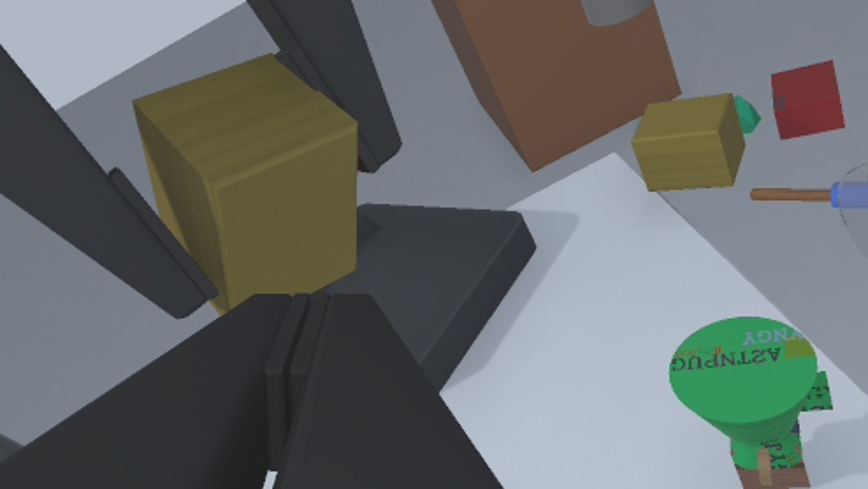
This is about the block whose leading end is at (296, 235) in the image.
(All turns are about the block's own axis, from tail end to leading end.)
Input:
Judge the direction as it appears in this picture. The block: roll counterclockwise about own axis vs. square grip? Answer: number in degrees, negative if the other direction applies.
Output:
-18
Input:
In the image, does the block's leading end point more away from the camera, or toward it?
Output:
toward
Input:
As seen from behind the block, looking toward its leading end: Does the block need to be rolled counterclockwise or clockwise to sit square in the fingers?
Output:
clockwise
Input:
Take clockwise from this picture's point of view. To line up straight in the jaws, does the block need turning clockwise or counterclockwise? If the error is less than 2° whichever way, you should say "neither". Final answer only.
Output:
counterclockwise
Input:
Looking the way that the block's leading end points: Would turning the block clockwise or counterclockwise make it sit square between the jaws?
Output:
clockwise
